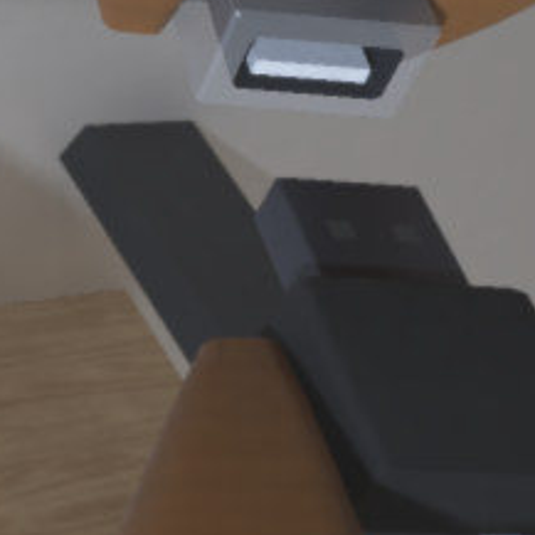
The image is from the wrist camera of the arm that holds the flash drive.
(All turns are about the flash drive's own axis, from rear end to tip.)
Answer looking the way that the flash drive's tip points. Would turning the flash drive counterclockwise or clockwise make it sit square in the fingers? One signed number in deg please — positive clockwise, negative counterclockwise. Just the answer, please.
-10
